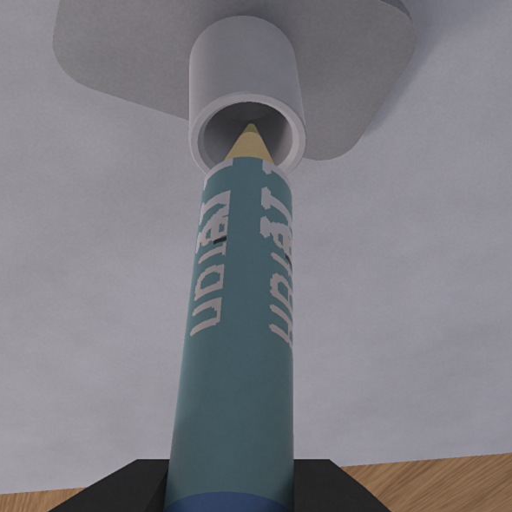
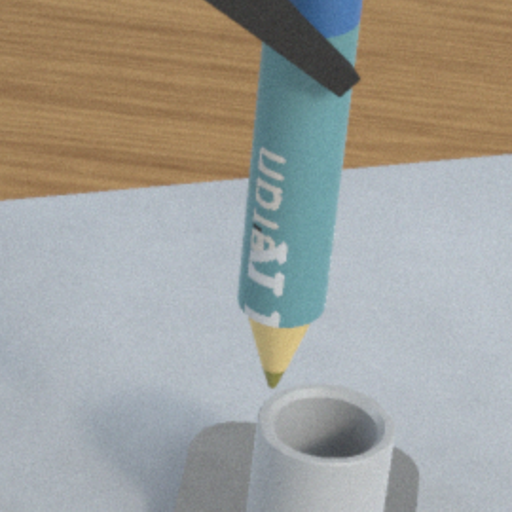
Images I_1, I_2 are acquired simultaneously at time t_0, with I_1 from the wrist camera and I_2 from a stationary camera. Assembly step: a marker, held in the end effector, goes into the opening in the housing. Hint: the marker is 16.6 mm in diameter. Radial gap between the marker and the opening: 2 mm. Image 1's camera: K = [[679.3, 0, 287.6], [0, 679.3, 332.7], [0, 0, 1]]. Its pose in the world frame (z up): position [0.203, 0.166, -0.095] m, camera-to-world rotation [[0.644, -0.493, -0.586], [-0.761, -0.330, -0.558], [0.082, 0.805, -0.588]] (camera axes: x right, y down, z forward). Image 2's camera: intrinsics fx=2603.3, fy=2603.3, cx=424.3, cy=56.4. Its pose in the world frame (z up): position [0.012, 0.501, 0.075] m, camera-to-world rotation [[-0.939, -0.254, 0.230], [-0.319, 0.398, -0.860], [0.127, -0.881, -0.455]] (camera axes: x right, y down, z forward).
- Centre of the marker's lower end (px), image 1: (251, 127)
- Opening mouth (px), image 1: (248, 144)
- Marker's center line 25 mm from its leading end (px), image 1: (246, 208)
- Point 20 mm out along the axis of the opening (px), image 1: (253, 205)
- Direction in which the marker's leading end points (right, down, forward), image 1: [0.00, -0.78, 0.62]
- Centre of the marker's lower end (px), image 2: (272, 385)
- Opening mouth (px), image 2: (326, 422)
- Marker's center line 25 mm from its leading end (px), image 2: (283, 282)
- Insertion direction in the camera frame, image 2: [-0.13, 0.88, 0.46]
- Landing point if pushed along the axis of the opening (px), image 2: (267, 427)
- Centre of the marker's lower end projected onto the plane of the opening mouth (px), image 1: (248, 98)
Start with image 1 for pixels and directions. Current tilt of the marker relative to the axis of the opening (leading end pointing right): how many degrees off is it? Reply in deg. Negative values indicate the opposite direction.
5
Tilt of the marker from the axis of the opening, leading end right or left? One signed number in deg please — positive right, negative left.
5
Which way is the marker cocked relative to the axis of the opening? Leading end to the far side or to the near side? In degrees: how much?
3° to the far side
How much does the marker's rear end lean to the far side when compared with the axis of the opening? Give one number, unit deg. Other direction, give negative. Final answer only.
-3
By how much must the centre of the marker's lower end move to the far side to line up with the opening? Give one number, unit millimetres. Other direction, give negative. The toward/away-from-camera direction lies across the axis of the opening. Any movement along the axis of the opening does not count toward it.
12.0
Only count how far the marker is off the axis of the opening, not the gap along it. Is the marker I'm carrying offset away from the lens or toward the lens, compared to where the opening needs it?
It's offset toward the lens.
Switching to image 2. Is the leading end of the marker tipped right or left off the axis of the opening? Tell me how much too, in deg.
0°
